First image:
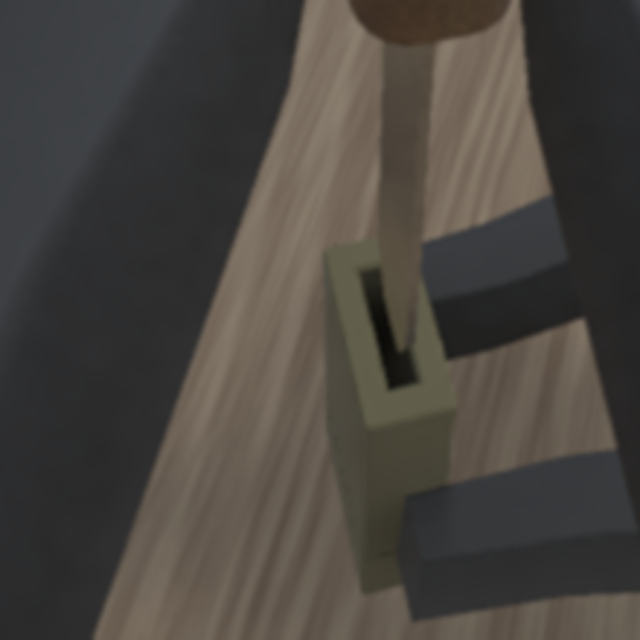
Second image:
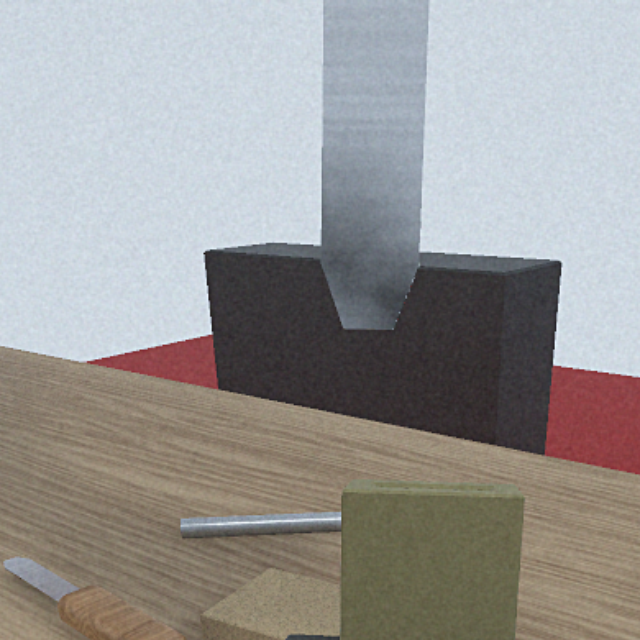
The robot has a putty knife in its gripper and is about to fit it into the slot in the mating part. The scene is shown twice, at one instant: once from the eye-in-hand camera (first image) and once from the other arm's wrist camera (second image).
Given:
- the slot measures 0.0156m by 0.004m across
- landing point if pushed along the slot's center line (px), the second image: [365, 482]
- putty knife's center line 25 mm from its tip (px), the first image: [399, 206]
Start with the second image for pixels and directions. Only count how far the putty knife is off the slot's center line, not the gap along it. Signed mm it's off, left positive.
9 mm
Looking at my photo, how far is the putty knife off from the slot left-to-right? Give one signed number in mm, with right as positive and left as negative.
-9 mm
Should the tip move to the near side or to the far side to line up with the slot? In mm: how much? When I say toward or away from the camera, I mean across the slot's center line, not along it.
2 mm to the near side
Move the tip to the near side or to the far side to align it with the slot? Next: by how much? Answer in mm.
2 mm to the near side
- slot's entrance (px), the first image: [387, 324]
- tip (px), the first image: [393, 323]
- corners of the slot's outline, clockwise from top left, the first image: [357, 269], [387, 262], [418, 381], [388, 389]
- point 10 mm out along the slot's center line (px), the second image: [436, 410]
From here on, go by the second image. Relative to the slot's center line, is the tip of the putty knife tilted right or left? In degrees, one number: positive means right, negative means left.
0
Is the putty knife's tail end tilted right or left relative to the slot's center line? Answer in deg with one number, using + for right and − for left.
0
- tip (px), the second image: [368, 329]
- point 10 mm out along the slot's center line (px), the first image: [388, 285]
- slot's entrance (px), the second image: [433, 486]
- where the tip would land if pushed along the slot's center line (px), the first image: [390, 402]
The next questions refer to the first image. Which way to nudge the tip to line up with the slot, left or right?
left
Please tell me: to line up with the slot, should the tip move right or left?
left
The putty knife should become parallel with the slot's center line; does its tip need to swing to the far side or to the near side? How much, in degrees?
0 degrees
